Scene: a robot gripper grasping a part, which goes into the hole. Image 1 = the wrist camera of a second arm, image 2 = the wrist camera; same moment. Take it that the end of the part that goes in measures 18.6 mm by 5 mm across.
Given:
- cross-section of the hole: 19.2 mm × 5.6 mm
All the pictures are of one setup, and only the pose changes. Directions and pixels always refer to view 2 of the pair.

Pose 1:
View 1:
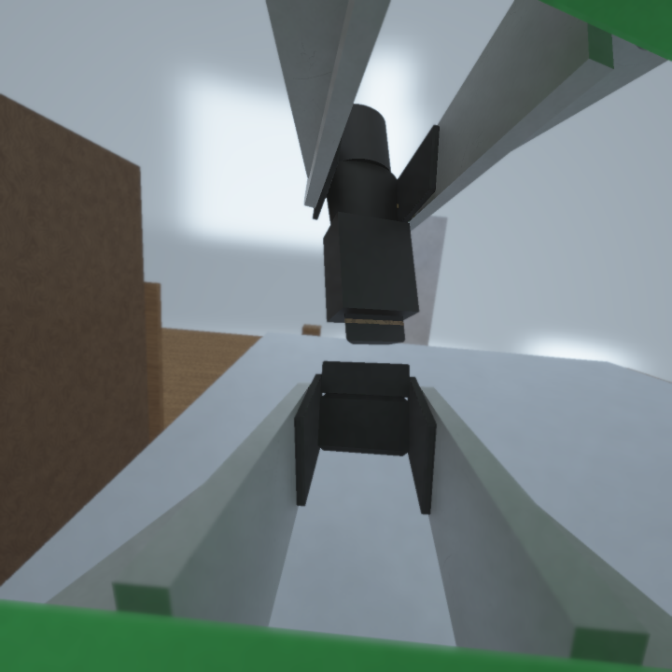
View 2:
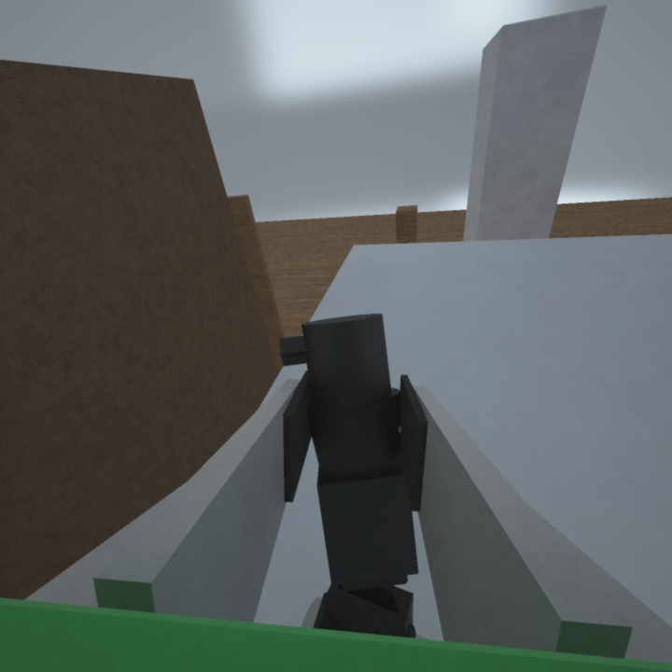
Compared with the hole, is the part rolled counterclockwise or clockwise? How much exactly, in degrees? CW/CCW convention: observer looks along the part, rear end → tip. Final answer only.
26° counterclockwise

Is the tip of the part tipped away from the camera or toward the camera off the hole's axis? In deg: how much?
2° toward
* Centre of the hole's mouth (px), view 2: (369, 592)
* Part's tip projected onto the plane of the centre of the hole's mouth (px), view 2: (375, 597)

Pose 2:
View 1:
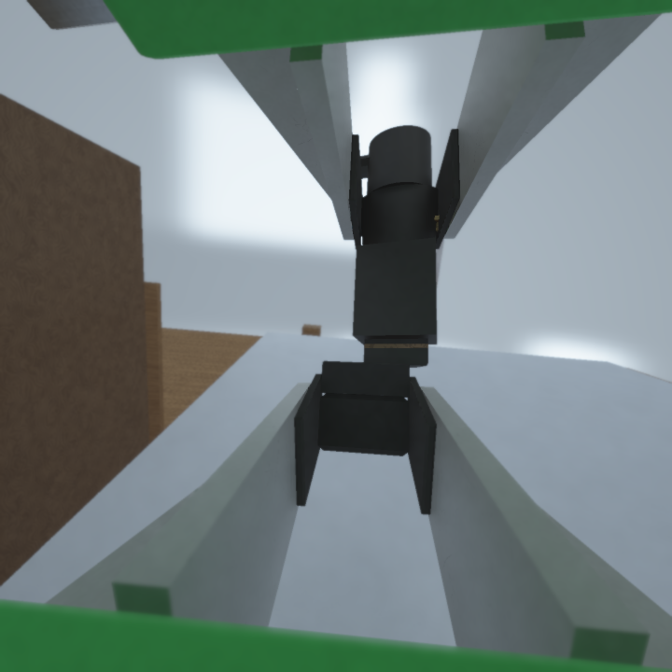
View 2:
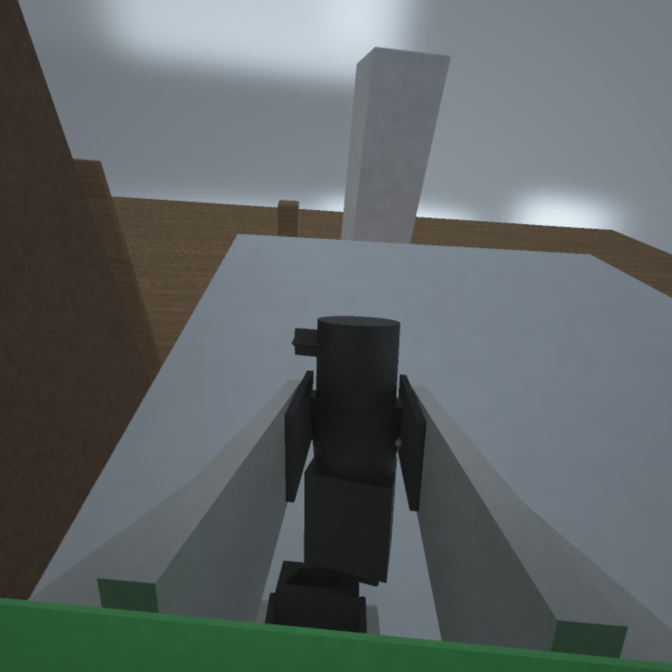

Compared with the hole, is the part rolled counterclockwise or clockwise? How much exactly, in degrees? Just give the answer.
11° clockwise

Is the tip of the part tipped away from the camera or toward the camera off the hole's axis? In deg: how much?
0°
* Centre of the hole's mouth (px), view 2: (319, 578)
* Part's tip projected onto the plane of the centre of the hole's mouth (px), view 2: (348, 572)
